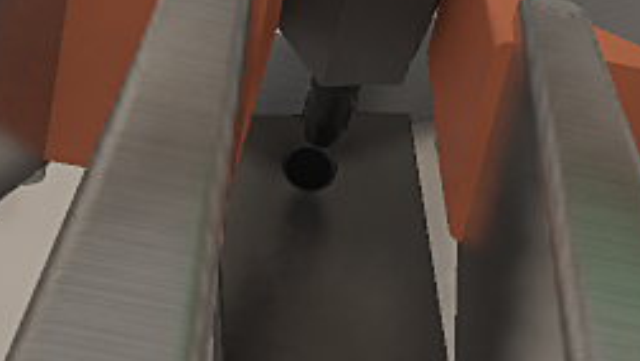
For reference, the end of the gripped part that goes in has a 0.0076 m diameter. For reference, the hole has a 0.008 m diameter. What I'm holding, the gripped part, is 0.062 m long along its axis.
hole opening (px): (309, 165)
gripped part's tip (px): (320, 133)
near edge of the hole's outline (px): (303, 186)
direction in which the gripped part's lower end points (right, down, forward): [-0.18, 0.56, 0.81]
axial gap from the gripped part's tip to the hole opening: 12.0 mm
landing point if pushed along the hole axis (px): (310, 166)
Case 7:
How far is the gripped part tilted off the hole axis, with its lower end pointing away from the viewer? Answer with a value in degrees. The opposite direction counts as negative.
2.2
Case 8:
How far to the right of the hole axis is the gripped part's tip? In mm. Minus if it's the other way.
0.2
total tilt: 2.2°
